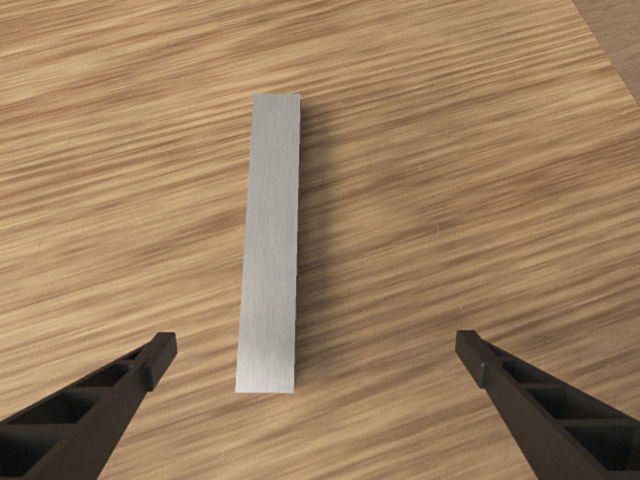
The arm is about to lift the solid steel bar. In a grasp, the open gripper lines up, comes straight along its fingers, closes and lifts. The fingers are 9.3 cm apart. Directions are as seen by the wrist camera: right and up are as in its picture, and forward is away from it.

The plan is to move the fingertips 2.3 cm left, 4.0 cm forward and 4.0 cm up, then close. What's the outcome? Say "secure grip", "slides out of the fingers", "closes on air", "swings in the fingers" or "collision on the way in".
secure grip

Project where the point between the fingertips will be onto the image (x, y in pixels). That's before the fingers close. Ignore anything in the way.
(266, 226)

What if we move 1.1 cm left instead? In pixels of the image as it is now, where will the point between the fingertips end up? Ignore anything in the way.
(285, 342)
